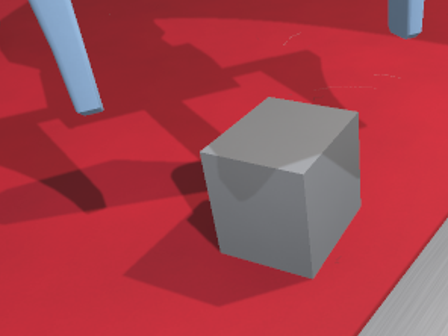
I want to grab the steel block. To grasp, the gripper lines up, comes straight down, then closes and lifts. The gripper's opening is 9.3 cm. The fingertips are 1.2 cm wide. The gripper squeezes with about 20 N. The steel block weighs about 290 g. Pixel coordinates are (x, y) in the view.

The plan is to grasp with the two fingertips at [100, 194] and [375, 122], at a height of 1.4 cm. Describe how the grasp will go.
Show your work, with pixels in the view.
Way in: clear.
The fingers overlap it by 2.1 cm from their tips.
They meet a corner or a slope.
That's too steep for friction to hold.
Answer: It slips out as the fingers close.
